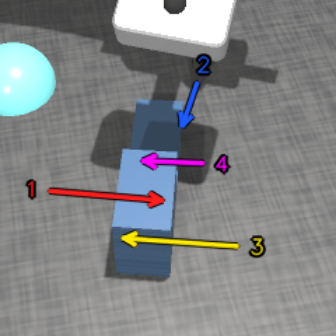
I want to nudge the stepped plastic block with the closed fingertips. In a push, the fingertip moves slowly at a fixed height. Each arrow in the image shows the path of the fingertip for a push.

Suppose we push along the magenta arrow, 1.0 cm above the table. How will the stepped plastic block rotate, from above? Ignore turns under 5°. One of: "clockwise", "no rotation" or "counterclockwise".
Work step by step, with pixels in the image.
The push goes from (202, 163) to (143, 160).
In the image, it goes mostly left.
The center of mass is at (149, 195). Projected to the push's height, it's at (149, 205).
The push's line passes above the center of mass.
Pushing left, above the center of mass, turns it counterclockwise.
Answer: counterclockwise
